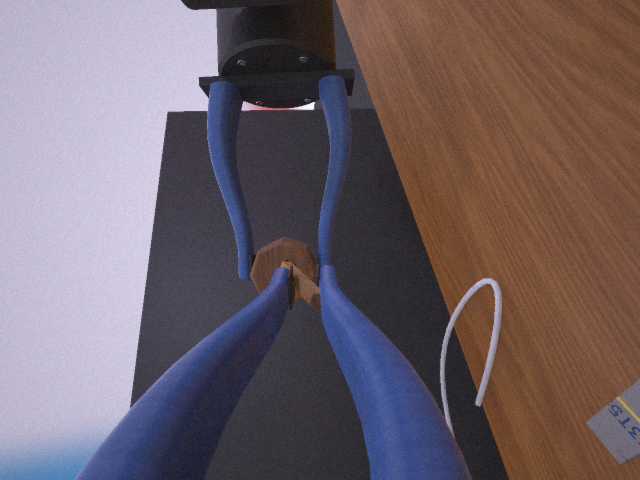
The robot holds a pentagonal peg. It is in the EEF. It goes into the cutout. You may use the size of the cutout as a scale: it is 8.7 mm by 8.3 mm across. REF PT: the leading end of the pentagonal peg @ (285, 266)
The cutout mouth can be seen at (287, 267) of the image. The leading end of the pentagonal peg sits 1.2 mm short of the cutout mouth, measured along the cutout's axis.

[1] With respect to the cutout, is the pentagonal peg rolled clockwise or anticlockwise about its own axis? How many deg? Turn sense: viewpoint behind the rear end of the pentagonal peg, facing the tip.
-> Anticlockwise, 27 degrees
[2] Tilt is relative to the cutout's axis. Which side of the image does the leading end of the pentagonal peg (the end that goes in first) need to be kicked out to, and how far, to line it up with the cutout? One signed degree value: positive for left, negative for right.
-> -19°
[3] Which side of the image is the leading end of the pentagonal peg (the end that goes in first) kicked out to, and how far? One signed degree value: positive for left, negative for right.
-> 19°
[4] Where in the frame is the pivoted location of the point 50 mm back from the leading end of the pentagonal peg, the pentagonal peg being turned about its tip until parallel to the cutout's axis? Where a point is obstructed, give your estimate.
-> (270, 294)
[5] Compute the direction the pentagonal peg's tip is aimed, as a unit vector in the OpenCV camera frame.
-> [-0.32, -0.15, 0.93]
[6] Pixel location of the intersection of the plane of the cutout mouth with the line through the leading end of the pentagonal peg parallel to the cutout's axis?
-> (286, 266)
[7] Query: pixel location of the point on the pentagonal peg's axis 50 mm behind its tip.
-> (313, 295)
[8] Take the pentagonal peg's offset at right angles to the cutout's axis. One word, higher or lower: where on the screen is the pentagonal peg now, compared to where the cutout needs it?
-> higher
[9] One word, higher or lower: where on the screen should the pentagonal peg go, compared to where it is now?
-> lower
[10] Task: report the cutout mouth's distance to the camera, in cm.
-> 17.2 cm
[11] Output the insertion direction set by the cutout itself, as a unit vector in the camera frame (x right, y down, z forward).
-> [0.01, -0.13, 0.99]
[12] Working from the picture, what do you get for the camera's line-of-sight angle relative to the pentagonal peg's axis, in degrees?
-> 19 degrees
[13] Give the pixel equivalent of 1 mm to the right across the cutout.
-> 1.8
